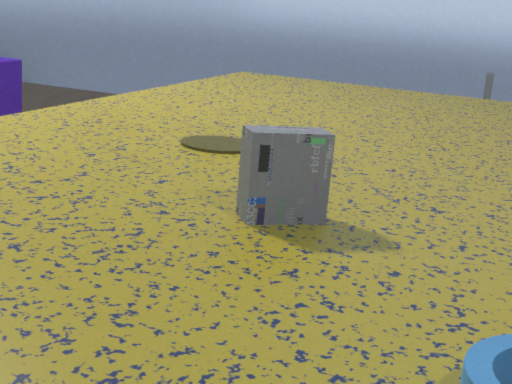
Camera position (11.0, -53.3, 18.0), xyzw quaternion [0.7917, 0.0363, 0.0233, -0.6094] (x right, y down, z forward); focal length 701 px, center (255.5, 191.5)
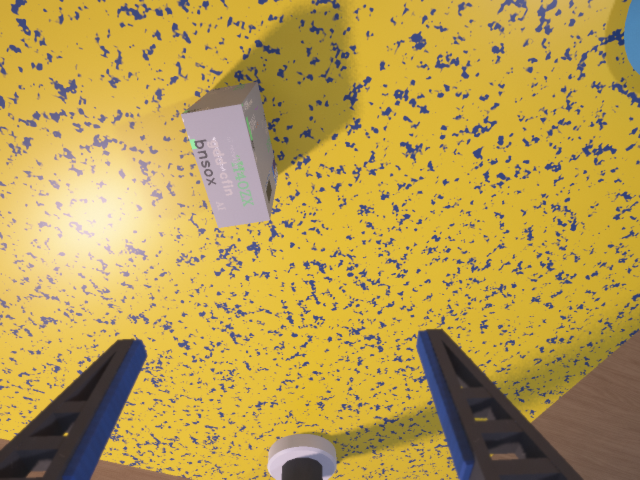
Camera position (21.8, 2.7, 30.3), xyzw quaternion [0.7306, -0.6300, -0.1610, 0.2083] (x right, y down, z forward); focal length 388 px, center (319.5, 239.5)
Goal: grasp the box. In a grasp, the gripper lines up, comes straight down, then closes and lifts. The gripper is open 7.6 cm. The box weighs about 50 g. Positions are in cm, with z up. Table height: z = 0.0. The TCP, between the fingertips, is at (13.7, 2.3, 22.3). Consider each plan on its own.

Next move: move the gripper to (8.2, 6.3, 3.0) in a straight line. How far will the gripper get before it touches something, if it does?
All the way

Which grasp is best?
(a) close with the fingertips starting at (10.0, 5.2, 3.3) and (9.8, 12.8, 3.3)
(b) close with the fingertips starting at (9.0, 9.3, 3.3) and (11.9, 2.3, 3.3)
(b)

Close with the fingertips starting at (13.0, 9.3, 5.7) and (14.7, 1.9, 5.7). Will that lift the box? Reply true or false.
true

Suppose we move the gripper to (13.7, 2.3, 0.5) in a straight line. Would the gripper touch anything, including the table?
Yes.

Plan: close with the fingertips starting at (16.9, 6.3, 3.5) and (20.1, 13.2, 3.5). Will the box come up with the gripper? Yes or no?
No

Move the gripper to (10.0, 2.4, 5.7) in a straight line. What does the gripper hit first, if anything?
The box

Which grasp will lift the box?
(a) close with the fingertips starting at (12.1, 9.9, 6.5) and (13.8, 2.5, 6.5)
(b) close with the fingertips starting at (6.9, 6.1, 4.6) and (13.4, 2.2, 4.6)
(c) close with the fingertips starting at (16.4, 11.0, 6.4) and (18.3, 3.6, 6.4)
(a)

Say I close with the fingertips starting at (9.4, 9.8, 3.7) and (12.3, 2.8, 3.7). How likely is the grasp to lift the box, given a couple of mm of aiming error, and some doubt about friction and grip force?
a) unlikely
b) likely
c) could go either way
b

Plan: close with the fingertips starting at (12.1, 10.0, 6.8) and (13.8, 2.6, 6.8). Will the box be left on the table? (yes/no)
no

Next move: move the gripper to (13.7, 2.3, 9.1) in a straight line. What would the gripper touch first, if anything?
Nothing

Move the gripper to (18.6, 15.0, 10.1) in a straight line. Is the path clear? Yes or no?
Yes

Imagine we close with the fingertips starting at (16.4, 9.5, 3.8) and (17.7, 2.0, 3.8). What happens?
A finger catches its edge, and pushes it aside.

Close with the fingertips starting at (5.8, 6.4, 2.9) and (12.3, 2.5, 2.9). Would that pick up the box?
No.

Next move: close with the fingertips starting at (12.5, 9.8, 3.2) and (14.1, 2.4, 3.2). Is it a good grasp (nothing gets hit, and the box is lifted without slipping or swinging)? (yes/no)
yes
